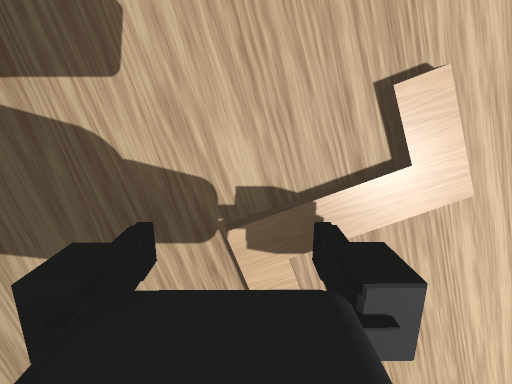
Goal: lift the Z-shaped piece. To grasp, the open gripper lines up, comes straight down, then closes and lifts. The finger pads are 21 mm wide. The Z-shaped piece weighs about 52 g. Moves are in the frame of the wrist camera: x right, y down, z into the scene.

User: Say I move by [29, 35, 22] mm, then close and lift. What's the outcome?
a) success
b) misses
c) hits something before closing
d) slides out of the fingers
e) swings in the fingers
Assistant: a

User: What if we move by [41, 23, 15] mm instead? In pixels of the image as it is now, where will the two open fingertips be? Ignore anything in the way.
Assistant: [231, 276] and [374, 275]

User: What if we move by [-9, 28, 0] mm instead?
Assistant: [139, 292] and [297, 291]

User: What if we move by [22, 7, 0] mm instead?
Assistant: [194, 253] and [352, 253]
